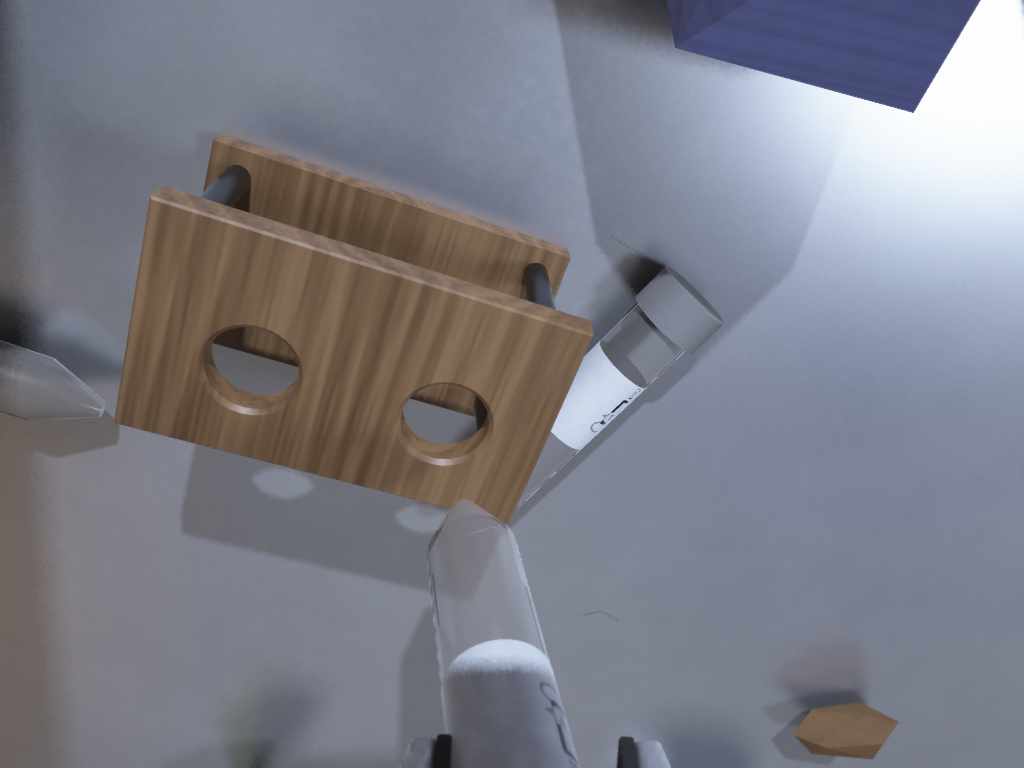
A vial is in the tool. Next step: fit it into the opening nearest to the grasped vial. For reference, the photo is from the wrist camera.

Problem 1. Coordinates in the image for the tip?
[463, 507]
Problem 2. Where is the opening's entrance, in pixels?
[444, 425]
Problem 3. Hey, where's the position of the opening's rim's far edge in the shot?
[444, 461]
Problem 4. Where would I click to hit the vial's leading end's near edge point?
[463, 498]
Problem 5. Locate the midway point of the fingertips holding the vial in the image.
[535, 760]
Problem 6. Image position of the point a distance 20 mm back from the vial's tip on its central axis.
[478, 584]
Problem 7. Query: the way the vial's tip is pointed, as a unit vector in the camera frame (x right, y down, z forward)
[-0.16, -0.42, 0.89]
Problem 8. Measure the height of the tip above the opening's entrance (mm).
11.3
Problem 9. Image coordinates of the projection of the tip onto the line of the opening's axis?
[443, 462]
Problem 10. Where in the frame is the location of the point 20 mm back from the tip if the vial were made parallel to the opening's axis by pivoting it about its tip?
[463, 592]
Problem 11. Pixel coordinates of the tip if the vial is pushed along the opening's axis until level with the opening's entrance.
[463, 468]
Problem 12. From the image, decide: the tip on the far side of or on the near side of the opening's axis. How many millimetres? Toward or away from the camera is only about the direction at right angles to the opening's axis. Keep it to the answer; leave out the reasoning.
8.9 mm to the far side
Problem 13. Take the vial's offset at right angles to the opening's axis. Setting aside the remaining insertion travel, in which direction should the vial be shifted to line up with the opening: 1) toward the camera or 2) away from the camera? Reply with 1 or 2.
1
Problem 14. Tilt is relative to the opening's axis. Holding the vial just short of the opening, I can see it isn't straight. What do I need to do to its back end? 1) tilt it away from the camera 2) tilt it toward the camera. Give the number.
1
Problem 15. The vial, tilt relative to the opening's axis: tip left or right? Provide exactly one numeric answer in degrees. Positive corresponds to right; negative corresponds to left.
-6
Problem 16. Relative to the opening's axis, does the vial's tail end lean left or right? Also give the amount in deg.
6° right
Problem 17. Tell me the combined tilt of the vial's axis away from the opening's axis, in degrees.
7
